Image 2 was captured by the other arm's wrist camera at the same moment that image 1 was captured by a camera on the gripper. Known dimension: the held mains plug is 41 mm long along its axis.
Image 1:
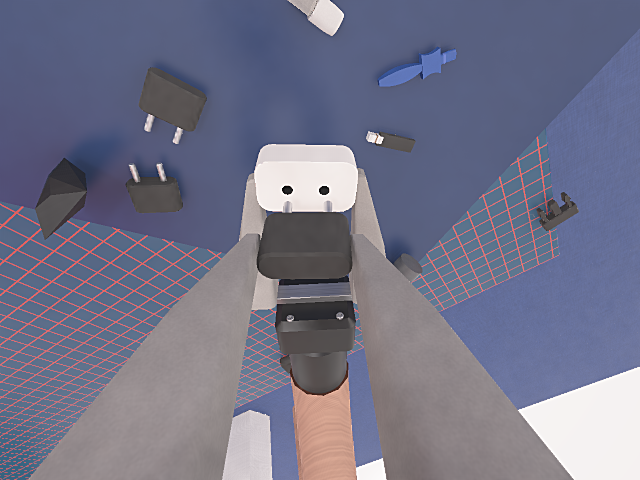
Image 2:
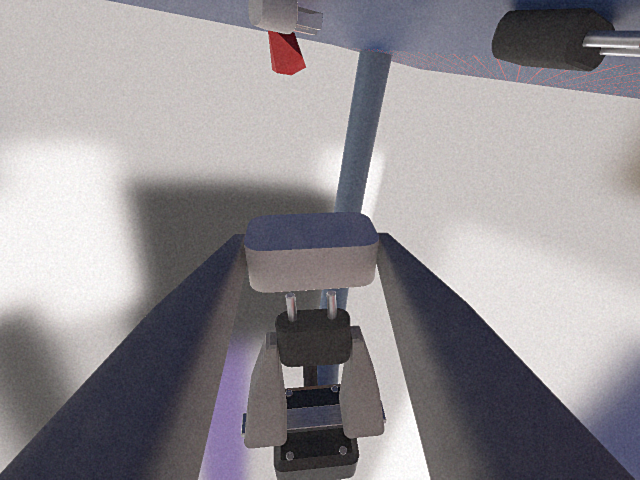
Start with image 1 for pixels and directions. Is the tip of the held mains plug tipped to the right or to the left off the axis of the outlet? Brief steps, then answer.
Tip at (308, 203)
30 mm back along its center line: (305, 247)
If it were straight, that would be at (308, 246)
The difference has a component of 3.0 px to the left
At about 2.46 px/mm, that's 3.0 / 2.46 = 1.2 mm
Its back end leans asin(1.2 / 30) = 2° that way, so its tip points to the right
Answer: Right
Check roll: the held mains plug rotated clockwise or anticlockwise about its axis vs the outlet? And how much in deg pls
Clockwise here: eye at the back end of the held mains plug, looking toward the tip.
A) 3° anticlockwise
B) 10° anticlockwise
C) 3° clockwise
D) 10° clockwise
A
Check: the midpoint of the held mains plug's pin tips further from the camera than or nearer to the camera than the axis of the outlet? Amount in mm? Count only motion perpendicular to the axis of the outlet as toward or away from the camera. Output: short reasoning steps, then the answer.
Image 1: tip at (308, 203), outlet at (305, 190)
Image 2: tip at (310, 293), outlet at (312, 269)
Let g be the gap along the axis, d the offset away from image 1's camera, and s the offset to the right in image 1
s ≈ 1.0 mm
In image 1 it looks 6.4 mm out along the axis: 0.53 g + 0.85 d = 6.4
In image 2 it looks 10.9 mm out along the axis: 0.81 g + 0.59 d + 0.03 s = 10.9
Solving: g = 14.5 mm, d = -1.5 mm
Answer: Nearer, 1.5 mm
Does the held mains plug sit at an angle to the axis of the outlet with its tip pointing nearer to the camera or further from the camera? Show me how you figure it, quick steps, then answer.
If it were straight, the held mains plug would be seen about 35° from end-on
It's seen about 36° from end-on
Its back end leans 36 - 35 = 1° further from the camera, so its tip points nearer to the camera
Answer: Nearer
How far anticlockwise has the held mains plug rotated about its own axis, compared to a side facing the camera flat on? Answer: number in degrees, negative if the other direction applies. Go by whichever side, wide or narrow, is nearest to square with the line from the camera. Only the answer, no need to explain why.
5
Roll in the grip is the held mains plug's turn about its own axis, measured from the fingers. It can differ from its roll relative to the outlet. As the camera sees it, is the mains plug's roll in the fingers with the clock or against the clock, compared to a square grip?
against the clock
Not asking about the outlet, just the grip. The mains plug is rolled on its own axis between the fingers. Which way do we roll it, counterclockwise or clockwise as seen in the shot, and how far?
Clockwise, 3°
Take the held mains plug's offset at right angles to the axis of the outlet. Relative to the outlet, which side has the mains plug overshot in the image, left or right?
Right
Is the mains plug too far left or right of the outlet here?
right
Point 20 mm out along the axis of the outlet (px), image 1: (305, 213)
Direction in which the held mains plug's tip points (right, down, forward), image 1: [0.01, -0.68, 0.73]
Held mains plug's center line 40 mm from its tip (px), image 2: (315, 353)
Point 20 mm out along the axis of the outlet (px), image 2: (313, 304)
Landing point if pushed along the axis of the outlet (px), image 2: (310, 267)
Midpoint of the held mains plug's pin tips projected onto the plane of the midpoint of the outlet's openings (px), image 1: (307, 187)
